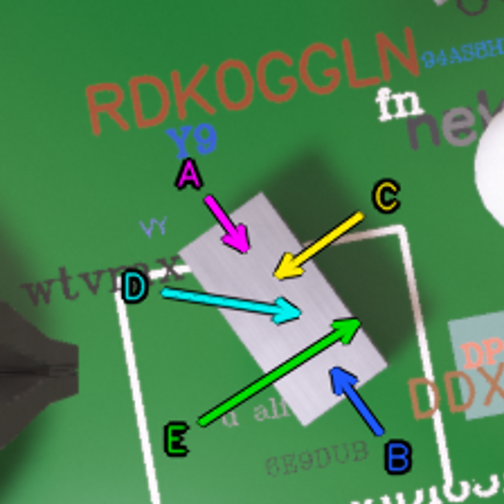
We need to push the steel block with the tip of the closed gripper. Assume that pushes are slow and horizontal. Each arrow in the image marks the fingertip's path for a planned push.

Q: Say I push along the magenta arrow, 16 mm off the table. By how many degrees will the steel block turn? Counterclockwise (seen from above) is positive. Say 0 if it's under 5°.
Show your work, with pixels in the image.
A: The push goes from [208, 199] to [244, 247].
In the image, it goes mostly down.
The center of mass is at [288, 310].
The push's line passes through the center of mass.
Pushing down, through the center of mass, slides it with almost no turn.
Answer: 0
